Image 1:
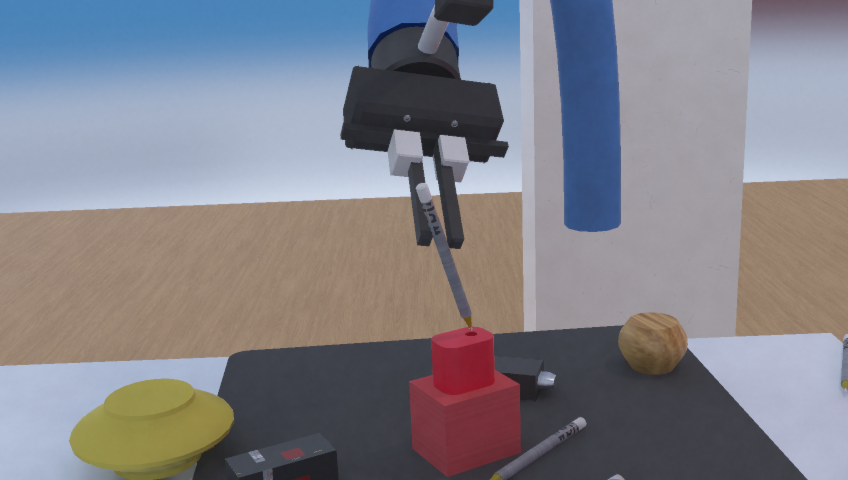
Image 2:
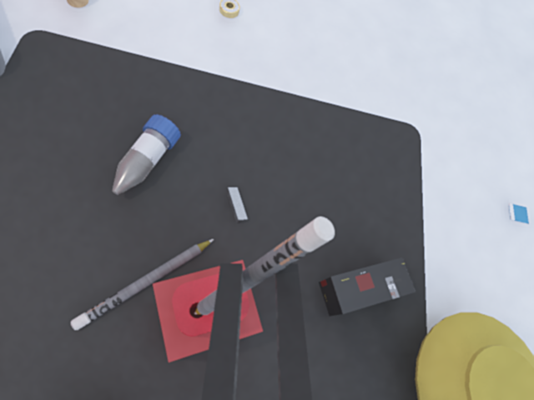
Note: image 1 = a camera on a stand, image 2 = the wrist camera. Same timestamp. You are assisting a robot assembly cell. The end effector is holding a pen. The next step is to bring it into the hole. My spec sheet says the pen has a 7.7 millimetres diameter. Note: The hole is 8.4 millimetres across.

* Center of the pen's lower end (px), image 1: [471, 330]
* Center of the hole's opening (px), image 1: [471, 333]
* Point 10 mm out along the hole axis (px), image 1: [470, 319]
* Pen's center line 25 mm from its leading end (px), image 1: [461, 300]
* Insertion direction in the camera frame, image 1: [0.04, 0.96, 0.27]
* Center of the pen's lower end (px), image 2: [195, 313]
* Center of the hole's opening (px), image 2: [197, 310]
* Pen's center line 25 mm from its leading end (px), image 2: [213, 301]
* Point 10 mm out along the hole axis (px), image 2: [198, 308]
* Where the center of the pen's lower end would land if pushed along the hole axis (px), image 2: [195, 313]
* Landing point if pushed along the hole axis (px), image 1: [471, 332]
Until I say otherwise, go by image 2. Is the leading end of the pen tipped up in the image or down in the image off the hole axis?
Down
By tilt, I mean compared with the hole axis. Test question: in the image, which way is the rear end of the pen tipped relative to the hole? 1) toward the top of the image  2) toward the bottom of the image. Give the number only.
1
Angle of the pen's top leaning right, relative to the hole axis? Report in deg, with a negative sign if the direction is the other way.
18
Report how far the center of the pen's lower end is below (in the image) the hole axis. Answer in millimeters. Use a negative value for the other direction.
1.7
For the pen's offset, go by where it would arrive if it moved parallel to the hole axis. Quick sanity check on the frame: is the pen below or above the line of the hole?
Below
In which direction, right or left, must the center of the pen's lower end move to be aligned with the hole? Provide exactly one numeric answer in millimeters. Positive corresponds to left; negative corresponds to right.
-0.9
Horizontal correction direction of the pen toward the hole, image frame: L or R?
R
